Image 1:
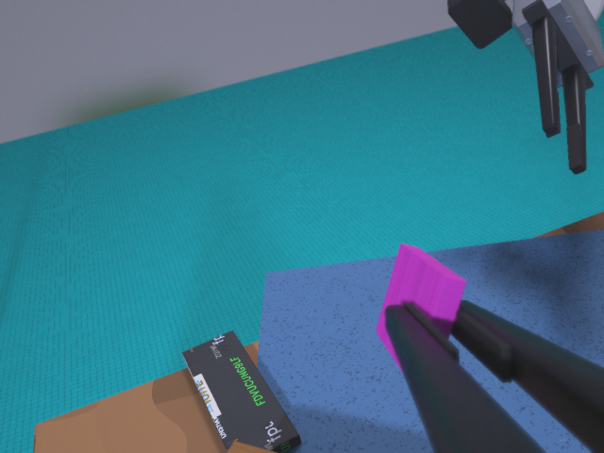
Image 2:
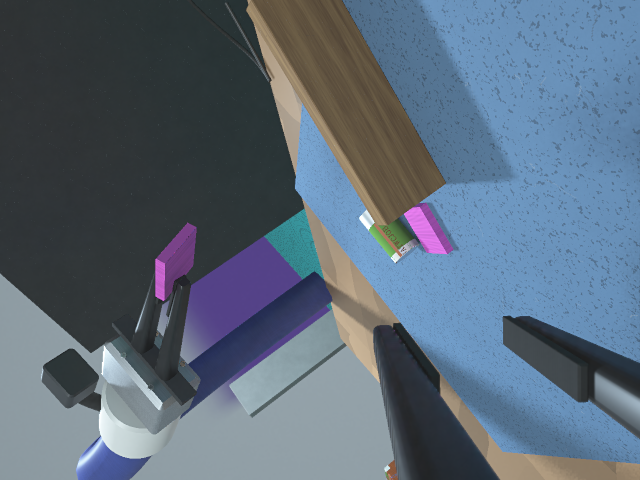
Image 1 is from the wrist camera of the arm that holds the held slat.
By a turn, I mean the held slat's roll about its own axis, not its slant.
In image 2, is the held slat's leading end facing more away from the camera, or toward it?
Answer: Toward
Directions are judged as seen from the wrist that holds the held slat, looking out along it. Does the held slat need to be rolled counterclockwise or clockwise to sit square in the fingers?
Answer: Counterclockwise
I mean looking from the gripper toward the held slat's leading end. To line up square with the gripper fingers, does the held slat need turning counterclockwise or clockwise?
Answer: Counterclockwise
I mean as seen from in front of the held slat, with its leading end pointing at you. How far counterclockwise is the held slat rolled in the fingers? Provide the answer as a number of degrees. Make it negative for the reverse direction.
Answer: +17
